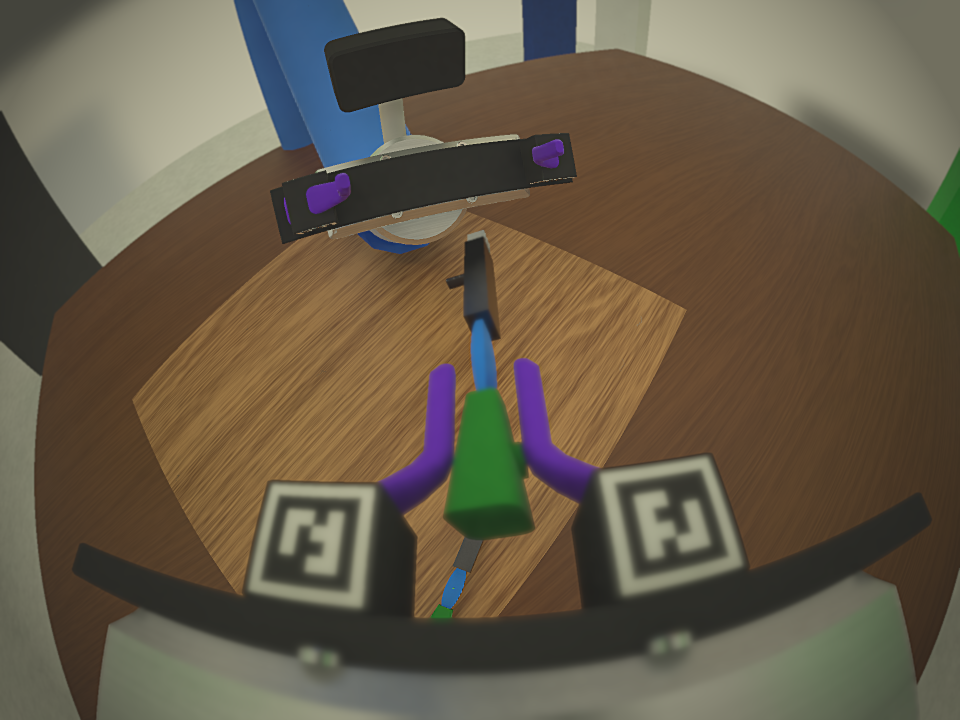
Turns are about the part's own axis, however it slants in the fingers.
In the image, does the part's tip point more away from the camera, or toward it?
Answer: Away
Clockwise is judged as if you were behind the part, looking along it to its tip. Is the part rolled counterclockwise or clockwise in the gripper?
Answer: Counterclockwise
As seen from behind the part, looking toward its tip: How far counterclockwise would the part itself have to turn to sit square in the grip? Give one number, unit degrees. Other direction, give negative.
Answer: -14.2
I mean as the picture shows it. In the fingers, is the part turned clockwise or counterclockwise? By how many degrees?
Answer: 14.2° counterclockwise
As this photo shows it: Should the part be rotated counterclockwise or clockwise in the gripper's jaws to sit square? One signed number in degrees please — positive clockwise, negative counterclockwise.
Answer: 14.2
